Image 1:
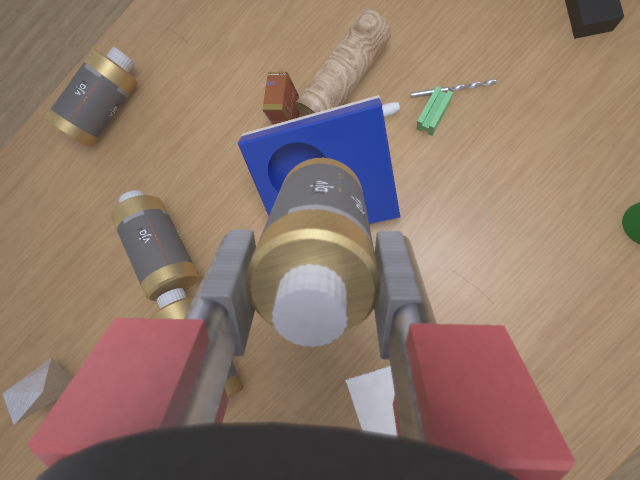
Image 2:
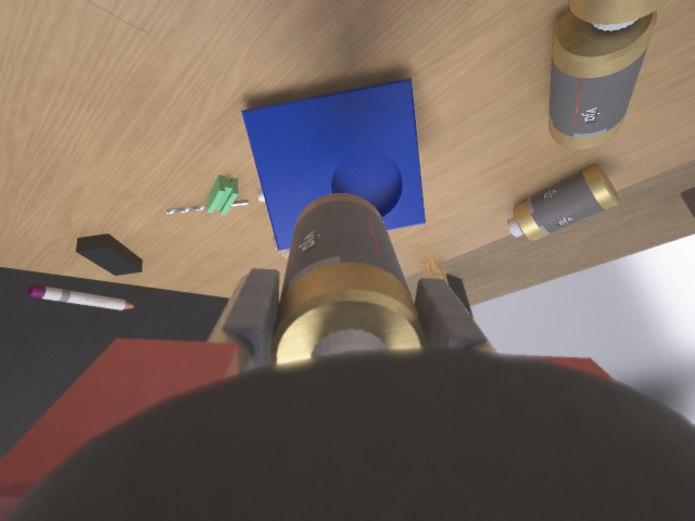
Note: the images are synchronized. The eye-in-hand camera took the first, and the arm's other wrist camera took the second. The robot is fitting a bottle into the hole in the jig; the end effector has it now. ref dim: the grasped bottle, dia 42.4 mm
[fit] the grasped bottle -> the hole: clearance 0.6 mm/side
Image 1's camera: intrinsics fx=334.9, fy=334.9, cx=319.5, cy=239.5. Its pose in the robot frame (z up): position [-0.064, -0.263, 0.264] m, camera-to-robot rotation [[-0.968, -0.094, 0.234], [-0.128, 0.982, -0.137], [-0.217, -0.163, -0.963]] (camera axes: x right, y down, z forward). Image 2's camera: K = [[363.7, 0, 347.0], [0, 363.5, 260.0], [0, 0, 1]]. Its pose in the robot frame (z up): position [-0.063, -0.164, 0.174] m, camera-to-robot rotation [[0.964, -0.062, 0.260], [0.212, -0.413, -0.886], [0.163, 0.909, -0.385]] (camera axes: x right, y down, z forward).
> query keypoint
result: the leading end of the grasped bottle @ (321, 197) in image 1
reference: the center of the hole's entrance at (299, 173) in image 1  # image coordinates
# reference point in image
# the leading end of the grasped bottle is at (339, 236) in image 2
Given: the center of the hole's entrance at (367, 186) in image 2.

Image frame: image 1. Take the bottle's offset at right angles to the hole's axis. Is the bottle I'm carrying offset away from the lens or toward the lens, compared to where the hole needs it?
It's offset toward the lens.
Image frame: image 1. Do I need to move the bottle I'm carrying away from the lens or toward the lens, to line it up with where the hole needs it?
I need to move it away from the lens.
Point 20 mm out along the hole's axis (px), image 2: (370, 192)
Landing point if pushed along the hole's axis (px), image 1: (324, 154)
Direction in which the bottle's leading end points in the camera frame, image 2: [-0.05, -0.47, 0.88]
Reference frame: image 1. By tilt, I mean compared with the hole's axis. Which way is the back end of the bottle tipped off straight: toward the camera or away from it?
The back end is tipped toward the camera.
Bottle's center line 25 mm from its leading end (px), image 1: (319, 217)
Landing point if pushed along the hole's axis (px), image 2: (336, 206)
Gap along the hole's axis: 61 mm
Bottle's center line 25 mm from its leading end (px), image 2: (341, 261)
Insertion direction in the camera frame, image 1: [0.03, -0.58, 0.82]
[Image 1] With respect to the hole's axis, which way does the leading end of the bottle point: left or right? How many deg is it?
1 deg right
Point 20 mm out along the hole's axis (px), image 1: (296, 185)
